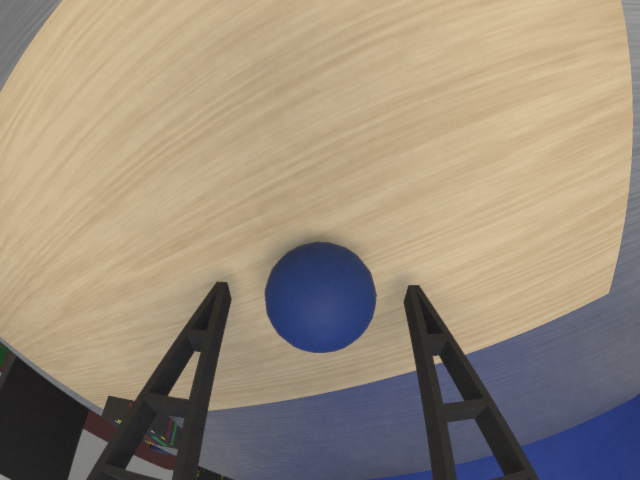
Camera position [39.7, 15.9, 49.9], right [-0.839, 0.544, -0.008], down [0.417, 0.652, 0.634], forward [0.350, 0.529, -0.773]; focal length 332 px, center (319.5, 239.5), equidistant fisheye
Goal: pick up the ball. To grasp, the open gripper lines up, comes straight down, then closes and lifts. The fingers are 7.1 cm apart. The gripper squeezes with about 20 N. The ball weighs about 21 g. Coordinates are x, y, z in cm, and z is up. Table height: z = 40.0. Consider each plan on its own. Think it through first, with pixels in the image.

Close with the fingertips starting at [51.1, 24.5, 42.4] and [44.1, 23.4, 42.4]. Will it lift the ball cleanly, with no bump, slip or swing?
Open fingertips: [217, 359] and [334, 296]
Their height above the table: 2.4 cm
Way in: a finger hits the ball at [337, 330].
Answer: No

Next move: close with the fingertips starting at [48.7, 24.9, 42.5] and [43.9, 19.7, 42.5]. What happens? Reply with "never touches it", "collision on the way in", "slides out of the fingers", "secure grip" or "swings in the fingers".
Open fingertips: [261, 354] and [272, 223]
Their height above the table: 2.5 cm
Way in: clear.
The fingers overlap it by 0.9 cm from their tips.
They meet a corner or a slope.
That's too steep for friction to hold.
Answer: slides out of the fingers

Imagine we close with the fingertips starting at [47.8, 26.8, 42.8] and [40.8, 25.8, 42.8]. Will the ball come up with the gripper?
Open fingertips: [302, 372] and [446, 306]
Their height above the table: 2.8 cm
Way in: clear.
Between the pads: nothing. They close 0.4 cm to the side of it.
Answer: No

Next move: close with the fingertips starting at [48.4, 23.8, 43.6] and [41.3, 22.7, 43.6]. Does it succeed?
Open fingertips: [245, 361] and [405, 279]
Their height above the table: 3.6 cm
Way in: clear.
The fingers overlap it by 0.4 cm from their tips.
They meet a corner or a slope.
That's too steep for friction to hold.
Answer: No

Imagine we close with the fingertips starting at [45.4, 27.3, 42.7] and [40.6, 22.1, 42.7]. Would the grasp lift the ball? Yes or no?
Open fingertips: [354, 361] and [413, 234]
Their height above the table: 2.7 cm
Way in: clear.
The fingers overlap it by 0.6 cm from their tips.
They meet a corner or a slope.
That's too steep for friction to hold.
Answer: No
